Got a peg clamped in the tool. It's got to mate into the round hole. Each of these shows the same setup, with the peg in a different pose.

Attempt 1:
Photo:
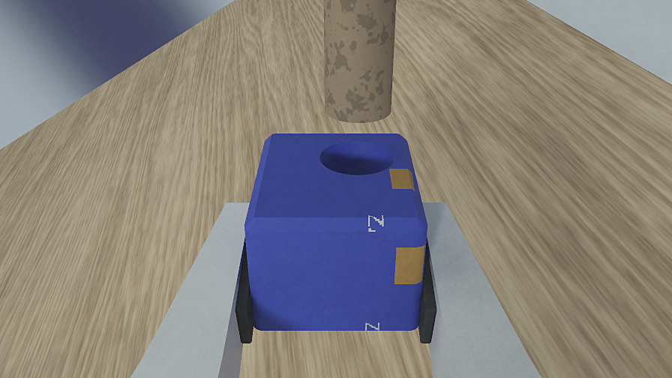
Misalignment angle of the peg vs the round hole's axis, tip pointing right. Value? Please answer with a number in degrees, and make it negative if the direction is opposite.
0
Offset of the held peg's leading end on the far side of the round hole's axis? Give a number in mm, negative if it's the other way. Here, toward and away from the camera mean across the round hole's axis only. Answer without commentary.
0.0
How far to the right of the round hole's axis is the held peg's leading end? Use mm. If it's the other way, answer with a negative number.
0.0
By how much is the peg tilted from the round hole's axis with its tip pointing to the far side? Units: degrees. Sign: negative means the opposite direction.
0
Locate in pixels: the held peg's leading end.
[357, 109]
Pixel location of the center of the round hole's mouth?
[356, 157]
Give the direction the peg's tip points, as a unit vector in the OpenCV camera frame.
[0.00, 0.87, 0.50]

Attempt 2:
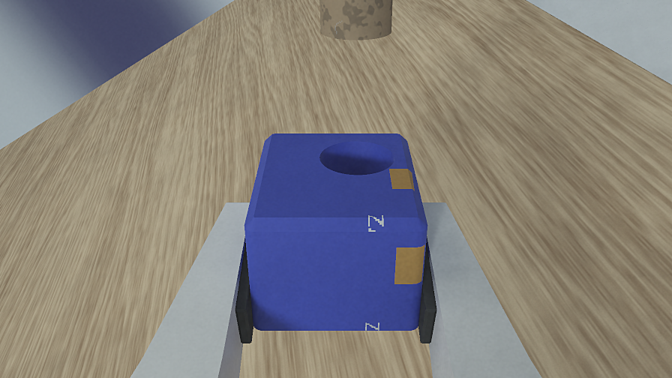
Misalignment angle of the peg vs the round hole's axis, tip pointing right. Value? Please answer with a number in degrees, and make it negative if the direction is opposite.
1
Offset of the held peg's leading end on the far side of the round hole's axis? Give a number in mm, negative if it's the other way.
-0.2
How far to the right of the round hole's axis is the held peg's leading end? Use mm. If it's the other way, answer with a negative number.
-0.7
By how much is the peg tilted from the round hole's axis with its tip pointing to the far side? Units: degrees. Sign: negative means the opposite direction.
-2
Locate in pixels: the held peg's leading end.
[356, 31]
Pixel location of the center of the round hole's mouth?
[356, 157]
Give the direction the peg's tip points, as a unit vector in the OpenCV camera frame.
[0.01, 0.88, 0.47]

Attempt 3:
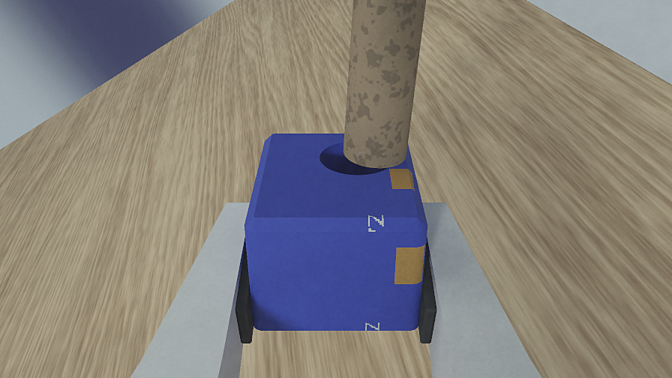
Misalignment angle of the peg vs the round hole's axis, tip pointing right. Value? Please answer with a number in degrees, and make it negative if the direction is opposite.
-3
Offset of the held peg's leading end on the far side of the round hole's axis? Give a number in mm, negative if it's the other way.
1.3
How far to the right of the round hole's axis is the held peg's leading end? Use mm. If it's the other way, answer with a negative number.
3.9
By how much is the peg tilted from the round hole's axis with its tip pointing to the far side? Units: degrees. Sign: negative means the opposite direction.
1
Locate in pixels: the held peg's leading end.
[374, 152]
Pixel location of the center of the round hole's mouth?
[356, 157]
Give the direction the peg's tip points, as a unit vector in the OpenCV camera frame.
[-0.05, 0.86, 0.52]

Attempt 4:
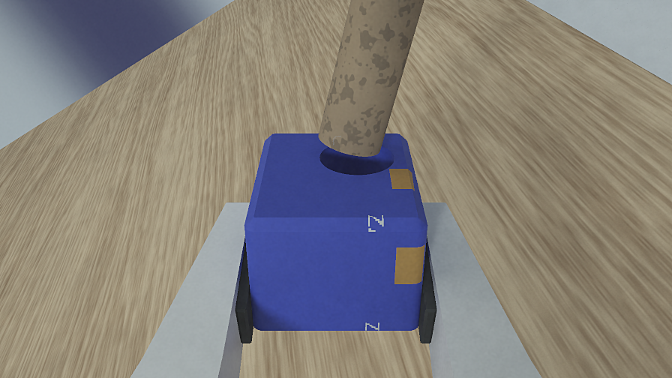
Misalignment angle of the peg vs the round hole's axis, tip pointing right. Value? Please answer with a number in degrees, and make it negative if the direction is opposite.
-13
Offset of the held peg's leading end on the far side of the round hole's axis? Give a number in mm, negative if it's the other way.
0.9
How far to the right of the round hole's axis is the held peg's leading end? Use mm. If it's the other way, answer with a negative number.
-1.7
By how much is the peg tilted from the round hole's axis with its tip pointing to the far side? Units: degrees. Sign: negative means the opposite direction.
-4
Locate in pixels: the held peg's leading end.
[349, 142]
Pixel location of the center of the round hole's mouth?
[356, 157]
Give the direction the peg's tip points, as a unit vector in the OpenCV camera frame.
[-0.23, 0.87, 0.43]

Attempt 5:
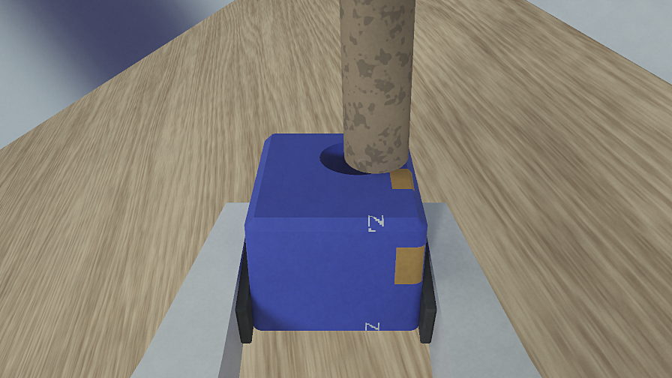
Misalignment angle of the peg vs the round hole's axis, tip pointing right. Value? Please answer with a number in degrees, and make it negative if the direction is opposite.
2
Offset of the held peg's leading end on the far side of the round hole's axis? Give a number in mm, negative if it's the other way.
-0.8
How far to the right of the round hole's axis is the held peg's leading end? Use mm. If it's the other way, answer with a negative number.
4.2
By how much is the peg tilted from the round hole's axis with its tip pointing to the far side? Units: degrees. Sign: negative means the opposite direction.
7
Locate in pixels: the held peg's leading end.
[376, 155]
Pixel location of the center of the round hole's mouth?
[356, 157]
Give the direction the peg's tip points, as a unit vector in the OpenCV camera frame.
[0.03, 0.80, 0.60]

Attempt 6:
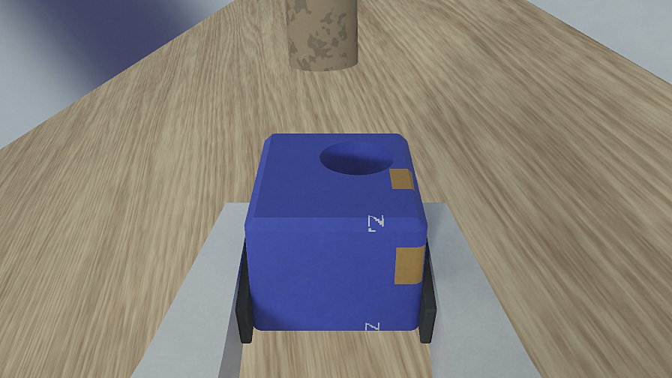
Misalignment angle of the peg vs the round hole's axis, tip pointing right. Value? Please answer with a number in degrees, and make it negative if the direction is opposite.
2
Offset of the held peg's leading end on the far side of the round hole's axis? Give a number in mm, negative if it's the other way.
-0.4
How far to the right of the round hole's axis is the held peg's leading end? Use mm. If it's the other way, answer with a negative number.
-7.1
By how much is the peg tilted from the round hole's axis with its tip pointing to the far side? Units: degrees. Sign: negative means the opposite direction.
-4
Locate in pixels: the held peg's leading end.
[323, 62]
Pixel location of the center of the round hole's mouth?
[356, 157]
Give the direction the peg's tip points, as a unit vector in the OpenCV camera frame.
[0.03, 0.90, 0.43]

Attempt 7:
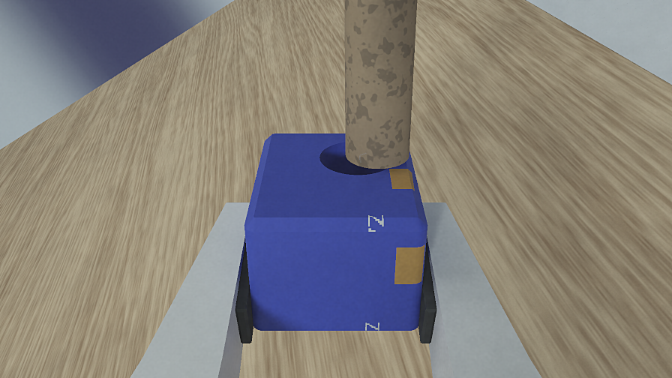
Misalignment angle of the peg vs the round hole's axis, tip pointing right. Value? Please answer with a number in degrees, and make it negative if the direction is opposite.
1
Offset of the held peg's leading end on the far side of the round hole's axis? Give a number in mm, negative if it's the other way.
0.3
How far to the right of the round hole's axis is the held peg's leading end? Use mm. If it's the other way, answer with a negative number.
4.4
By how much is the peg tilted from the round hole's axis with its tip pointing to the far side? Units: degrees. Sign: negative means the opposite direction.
0
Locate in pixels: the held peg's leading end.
[377, 154]
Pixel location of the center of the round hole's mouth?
[356, 157]
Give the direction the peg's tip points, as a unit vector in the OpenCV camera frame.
[0.01, 0.87, 0.49]

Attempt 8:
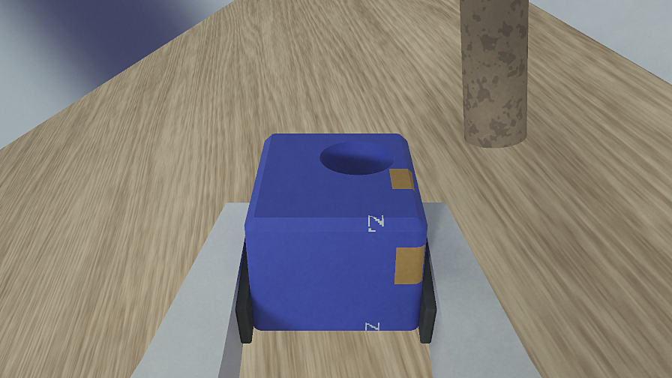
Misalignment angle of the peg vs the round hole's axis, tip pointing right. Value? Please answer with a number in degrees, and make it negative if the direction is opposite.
8
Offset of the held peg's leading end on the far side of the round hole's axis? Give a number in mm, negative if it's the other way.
14.1
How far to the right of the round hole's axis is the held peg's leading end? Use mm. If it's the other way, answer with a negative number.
30.5
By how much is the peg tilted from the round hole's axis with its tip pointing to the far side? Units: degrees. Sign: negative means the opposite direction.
-2
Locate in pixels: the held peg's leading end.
[495, 135]
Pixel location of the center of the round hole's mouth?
[356, 157]
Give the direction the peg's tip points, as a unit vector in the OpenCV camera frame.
[0.13, 0.89, 0.45]
